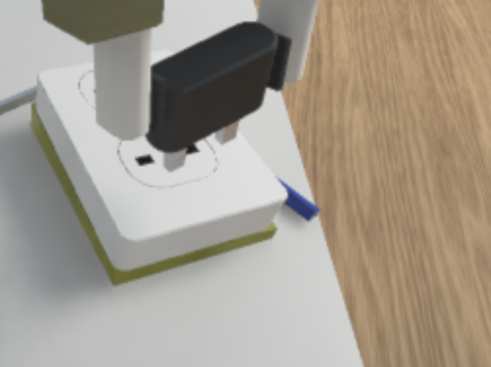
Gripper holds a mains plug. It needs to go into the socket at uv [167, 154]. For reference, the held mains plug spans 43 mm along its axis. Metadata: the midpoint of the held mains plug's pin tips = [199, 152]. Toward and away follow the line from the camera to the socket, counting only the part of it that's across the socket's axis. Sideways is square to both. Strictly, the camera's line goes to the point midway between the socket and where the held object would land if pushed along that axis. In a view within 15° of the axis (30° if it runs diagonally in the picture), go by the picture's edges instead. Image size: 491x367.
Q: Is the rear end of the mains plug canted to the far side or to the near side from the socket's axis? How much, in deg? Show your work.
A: If it were straight, the mains plug would be seen about 47° from end-on
It's seen about 40° from end-on
Its rear end leans 47 - 40 = 7° to the near side, so its tip points to the far side
Final answer: Near side, 7°

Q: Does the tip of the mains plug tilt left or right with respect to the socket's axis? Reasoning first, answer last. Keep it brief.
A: Tip at [199, 152]
30 mm back along its center line: [207, 89]
If it were straight, that would be at [225, 84]
The difference has a component of 15.3 px left
At about 3.33 px/mm, that's 15.3 / 3.33 = 4.6 mm
Its rear end leans asin(4.6 / 30) = 9° that way, so its tip points right
Final answer: Right

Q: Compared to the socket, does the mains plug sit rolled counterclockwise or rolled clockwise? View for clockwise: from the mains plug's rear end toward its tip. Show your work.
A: Across its tip, its midline runs from [166, 170] to [232, 135]
Matched to the socket, that would run from [163, 166] to [235, 138]
So it's rolled about 8° counterclockwise
Final answer: Counterclockwise

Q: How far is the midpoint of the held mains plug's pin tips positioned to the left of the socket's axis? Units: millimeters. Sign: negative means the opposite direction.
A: -11.3

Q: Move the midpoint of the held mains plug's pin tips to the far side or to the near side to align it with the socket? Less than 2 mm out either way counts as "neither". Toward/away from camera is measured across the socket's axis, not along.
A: Far side
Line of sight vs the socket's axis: 46°
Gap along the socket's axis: 29.3 mm
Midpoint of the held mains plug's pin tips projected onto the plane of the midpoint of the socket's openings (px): [180, 204]
